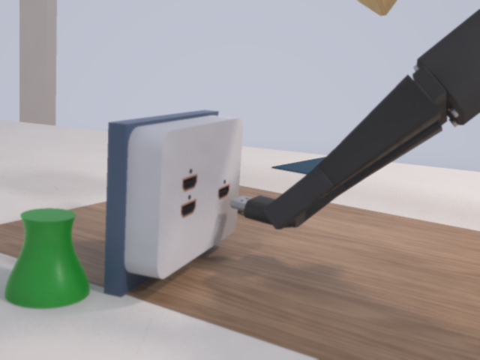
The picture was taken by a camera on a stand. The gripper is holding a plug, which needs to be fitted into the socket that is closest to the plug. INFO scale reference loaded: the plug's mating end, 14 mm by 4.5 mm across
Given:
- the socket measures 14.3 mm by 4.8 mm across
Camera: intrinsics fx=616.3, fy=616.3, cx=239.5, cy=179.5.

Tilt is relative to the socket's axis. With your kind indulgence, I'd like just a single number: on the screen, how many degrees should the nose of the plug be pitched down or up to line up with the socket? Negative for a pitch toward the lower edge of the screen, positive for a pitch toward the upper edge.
-6°
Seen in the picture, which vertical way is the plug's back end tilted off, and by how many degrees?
Down, 6°
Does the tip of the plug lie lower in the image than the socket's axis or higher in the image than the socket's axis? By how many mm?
Lower, 4.0 mm
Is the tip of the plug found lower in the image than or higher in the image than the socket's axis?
Lower
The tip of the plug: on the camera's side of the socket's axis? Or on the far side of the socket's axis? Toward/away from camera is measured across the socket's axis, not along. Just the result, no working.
Far side
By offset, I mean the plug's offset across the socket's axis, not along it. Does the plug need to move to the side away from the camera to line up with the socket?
No
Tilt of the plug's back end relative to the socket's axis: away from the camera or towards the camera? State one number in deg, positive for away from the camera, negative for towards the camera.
-4
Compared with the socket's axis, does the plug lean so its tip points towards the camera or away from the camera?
Away
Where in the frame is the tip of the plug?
(236, 201)
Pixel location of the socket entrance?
(223, 191)
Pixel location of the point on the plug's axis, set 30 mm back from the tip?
(291, 216)
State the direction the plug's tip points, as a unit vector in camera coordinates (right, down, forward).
[-0.89, -0.22, 0.39]
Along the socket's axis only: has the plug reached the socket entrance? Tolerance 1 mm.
No
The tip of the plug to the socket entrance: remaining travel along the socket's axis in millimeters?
5.1 mm
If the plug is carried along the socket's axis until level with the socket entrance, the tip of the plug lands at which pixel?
(226, 200)
